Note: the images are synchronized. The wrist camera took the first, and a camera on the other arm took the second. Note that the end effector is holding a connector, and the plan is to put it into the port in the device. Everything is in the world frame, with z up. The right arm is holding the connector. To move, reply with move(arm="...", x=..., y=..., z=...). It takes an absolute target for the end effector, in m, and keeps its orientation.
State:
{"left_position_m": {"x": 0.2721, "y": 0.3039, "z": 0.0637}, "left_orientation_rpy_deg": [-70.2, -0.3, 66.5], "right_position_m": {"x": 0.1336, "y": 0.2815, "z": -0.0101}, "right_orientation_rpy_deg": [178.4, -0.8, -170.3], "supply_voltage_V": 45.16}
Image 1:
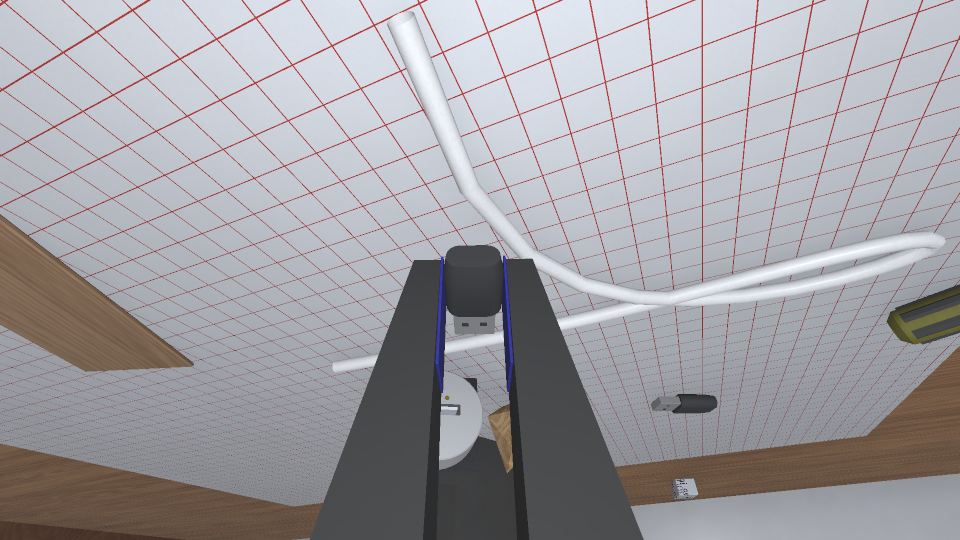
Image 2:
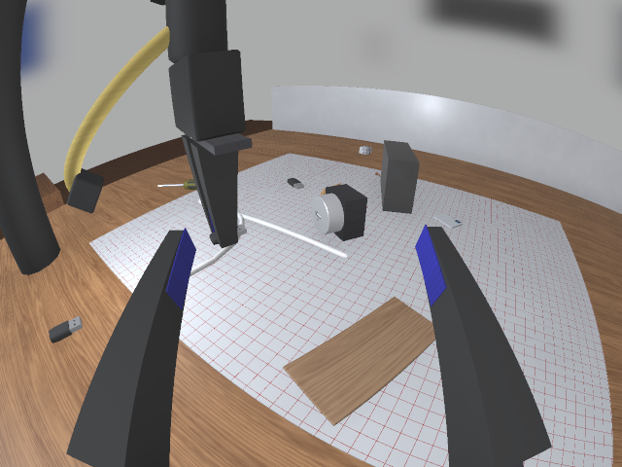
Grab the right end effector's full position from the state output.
{"x": 0.1336, "y": 0.2815, "z": -0.0101}
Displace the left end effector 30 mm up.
move(arm="left", x=0.2721, y=0.3039, z=0.0937)
